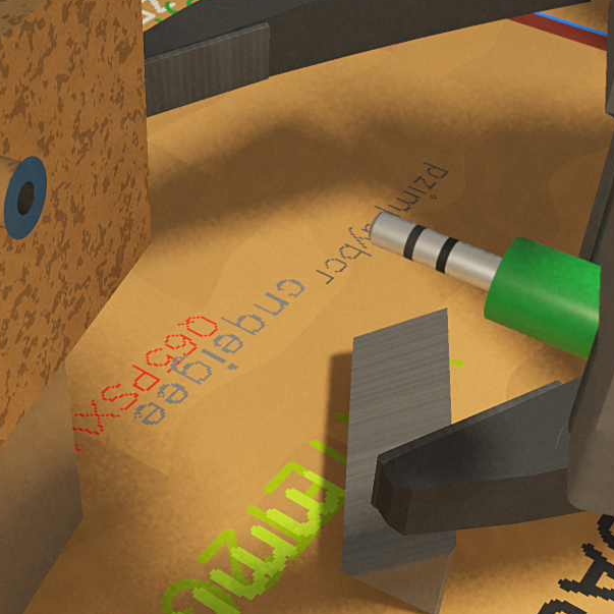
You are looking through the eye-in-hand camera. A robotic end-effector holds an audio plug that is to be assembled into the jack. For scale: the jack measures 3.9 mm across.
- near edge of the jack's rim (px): [17, 196]
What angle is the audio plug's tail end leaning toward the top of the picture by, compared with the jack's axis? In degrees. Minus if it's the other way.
-8
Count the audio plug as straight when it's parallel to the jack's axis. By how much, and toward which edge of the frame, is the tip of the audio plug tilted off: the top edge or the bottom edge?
8° toward the top edge
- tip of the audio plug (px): [374, 226]
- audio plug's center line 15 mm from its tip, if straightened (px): [523, 263]
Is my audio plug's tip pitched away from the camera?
Yes.
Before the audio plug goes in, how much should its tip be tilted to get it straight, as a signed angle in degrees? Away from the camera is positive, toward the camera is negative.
-9°
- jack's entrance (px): [25, 198]
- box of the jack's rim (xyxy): [16, 181, 34, 215]
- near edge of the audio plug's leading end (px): [370, 224]
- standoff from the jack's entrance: 39.7 mm
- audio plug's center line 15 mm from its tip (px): [513, 281]
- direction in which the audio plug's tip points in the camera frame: [-0.83, -0.40, 0.39]
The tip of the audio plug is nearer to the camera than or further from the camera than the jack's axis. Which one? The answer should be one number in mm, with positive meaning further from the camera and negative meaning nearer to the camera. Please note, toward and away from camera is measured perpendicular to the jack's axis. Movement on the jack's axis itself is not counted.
-3.2
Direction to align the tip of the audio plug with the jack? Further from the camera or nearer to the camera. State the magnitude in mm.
3.2 mm further
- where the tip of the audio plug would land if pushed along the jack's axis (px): [25, 140]
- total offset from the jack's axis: 6.9 mm
